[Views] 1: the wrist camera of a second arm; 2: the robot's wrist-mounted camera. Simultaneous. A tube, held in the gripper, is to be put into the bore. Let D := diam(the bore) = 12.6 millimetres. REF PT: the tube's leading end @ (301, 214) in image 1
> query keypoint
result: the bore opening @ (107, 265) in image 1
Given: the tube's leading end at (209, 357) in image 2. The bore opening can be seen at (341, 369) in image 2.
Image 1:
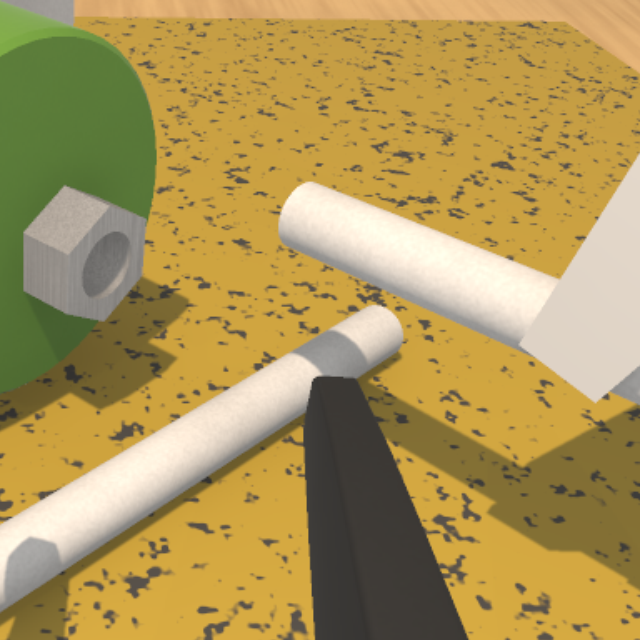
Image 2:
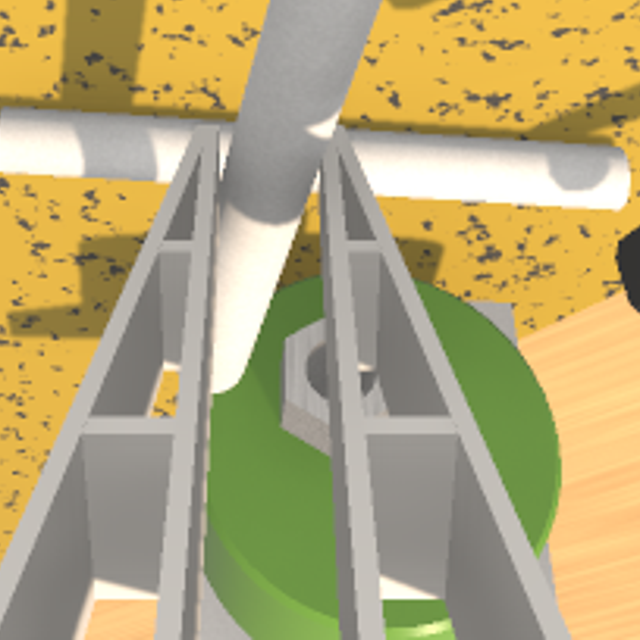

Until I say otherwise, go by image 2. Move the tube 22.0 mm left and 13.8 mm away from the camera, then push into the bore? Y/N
No. That move goes the wrong way. Tilt the tube's rear end 7 degrees left, pivoting on its leading end. Move the tube 22.0 mm right and 13.8 mm away from the camera. Then push it straight in.
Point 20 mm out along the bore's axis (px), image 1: (195, 309)
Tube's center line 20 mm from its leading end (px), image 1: (395, 254)
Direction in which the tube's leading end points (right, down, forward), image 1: [-0.66, -0.43, 0.61]
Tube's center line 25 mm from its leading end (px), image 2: (234, 281)
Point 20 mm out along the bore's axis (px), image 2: (353, 311)
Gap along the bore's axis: 22.9 mm
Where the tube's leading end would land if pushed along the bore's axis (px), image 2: (204, 423)
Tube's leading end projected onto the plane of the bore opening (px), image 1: (197, 172)
